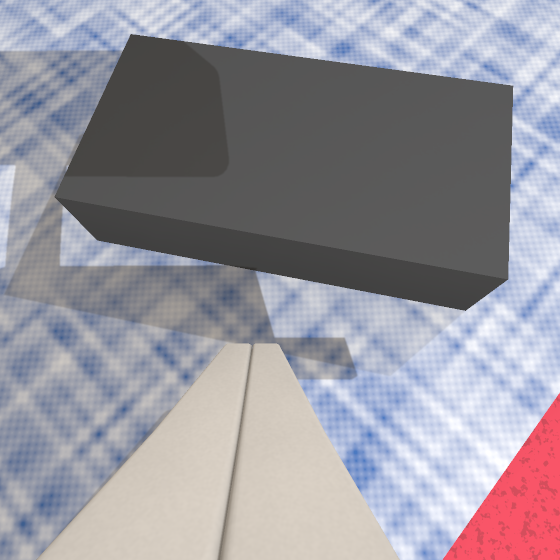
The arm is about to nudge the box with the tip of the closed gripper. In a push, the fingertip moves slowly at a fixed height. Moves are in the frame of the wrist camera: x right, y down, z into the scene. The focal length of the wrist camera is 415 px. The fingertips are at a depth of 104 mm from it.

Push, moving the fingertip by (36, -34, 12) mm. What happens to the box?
It slides, and turns counterclockwise by about 15° (seen from above).
